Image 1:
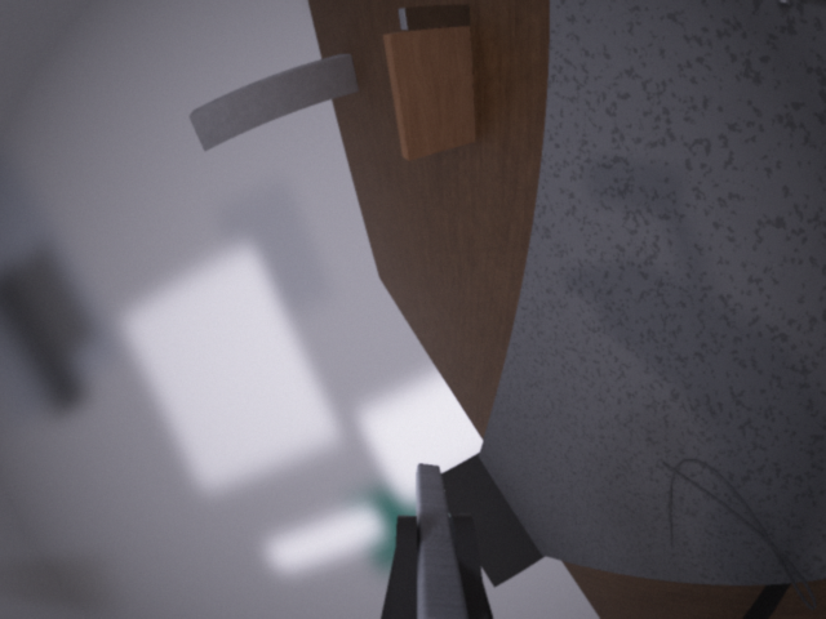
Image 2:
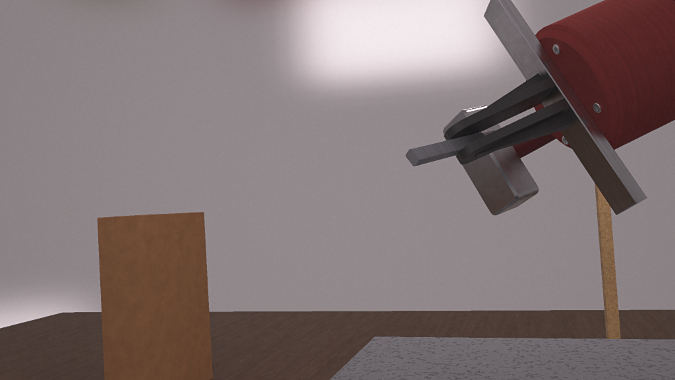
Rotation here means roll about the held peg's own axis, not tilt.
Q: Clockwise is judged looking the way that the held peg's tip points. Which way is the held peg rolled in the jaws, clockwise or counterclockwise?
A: Clockwise
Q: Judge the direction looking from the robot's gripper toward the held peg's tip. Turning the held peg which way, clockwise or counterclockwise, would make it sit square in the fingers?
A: Counterclockwise
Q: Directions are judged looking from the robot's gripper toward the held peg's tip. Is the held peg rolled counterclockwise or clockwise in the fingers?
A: Clockwise
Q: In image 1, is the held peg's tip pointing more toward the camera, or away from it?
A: Away
